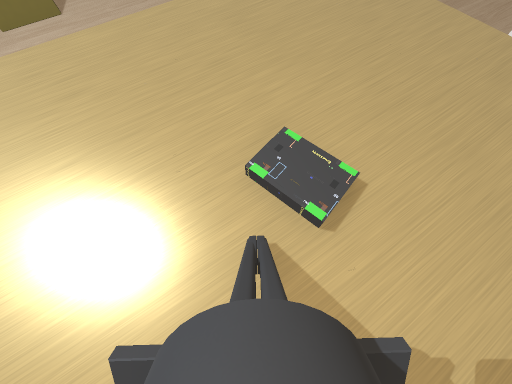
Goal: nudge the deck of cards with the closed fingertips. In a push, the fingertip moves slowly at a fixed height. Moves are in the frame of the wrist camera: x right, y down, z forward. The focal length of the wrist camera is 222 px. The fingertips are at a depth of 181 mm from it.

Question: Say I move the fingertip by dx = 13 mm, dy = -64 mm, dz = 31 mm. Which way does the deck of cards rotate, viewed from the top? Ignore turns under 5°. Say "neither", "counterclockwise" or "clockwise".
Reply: clockwise
